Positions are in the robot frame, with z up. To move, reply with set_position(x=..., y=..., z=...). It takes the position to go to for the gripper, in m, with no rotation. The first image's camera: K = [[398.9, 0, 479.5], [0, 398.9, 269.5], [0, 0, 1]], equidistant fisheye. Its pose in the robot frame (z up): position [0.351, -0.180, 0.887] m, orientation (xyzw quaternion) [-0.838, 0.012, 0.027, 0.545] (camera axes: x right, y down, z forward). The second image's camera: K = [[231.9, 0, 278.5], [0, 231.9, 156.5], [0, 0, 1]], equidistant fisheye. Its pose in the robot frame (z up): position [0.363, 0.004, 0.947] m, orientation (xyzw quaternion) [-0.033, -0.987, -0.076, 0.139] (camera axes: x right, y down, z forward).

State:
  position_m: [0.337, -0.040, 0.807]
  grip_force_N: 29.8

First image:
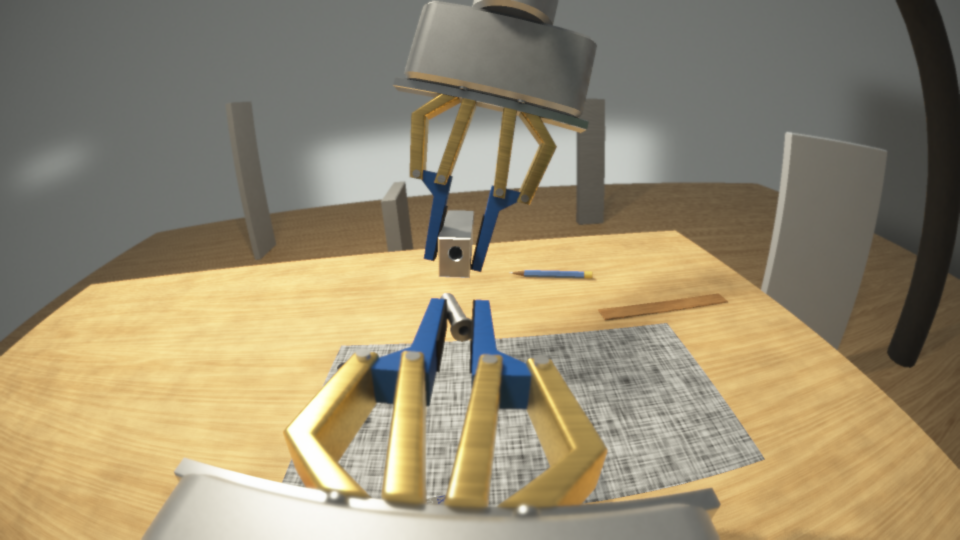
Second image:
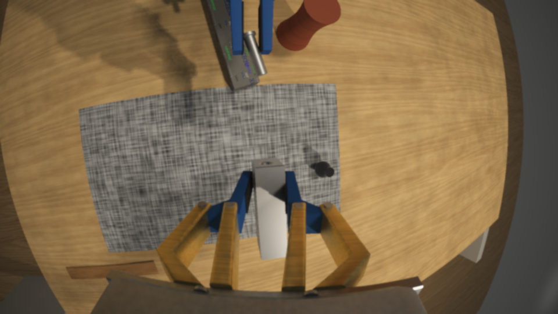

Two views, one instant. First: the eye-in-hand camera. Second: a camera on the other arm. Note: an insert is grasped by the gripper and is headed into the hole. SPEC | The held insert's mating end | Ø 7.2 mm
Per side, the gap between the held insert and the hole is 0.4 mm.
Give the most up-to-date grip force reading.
29.8 N

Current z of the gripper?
0.807 m
